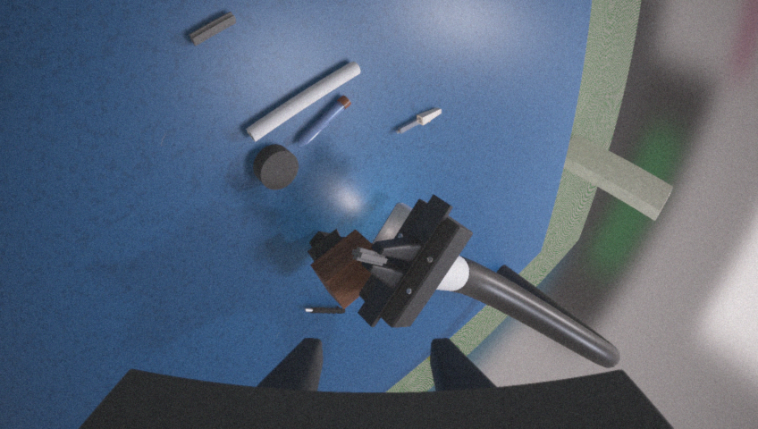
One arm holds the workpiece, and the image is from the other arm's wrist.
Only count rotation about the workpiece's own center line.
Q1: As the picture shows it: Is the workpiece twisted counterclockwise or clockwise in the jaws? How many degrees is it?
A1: counterclockwise, 16°
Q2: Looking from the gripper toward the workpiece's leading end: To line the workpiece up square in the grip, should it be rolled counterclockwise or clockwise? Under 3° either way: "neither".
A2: counterclockwise
